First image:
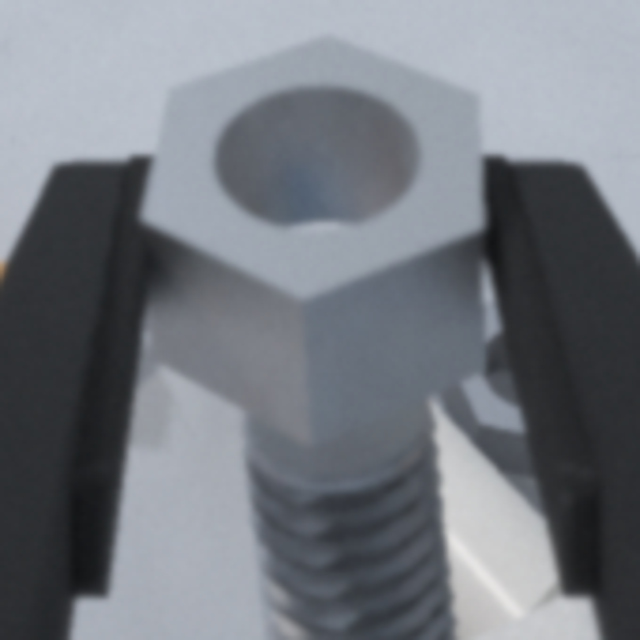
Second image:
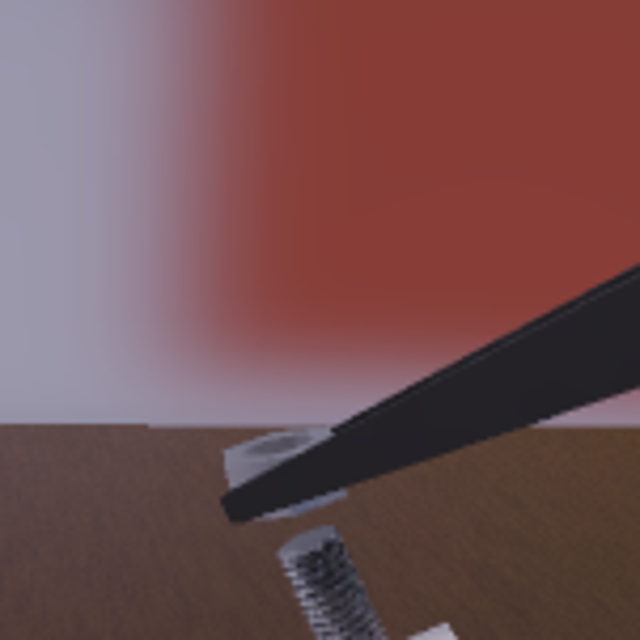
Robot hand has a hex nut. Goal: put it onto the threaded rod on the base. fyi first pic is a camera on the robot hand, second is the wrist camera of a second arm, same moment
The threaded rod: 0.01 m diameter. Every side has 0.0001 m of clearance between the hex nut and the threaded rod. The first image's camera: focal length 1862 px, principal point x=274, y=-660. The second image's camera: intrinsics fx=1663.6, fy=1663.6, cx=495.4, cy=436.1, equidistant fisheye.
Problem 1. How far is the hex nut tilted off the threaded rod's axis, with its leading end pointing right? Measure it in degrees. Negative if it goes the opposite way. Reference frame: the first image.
-3
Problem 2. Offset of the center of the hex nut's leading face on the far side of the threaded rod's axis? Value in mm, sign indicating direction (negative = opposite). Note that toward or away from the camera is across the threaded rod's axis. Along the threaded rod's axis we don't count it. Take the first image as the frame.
0.0
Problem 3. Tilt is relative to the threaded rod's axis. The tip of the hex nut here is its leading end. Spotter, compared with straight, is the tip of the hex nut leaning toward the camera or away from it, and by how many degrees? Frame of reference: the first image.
Away from the camera, 11°
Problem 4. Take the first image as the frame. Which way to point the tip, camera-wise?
Toward the camera.
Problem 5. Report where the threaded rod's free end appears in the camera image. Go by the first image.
x=336, y=413
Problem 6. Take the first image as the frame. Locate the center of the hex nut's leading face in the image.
x=323, y=296
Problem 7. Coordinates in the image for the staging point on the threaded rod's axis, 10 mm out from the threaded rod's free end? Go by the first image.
x=315, y=226
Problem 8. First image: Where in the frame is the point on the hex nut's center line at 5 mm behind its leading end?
x=319, y=213
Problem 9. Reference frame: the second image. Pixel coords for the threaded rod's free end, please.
x=307, y=539
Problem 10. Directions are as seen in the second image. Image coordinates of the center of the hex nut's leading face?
x=290, y=501
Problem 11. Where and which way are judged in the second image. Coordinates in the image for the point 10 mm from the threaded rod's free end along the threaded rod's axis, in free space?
x=280, y=478
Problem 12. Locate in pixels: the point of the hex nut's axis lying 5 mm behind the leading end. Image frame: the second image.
x=283, y=468
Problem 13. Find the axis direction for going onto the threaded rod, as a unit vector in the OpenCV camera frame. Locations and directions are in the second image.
[0.37, 0.90, 0.24]
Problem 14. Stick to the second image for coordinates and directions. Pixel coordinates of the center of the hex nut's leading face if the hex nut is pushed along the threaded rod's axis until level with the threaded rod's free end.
x=307, y=539
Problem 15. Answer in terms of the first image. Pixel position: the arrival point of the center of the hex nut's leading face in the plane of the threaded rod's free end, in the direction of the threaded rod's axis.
x=336, y=413
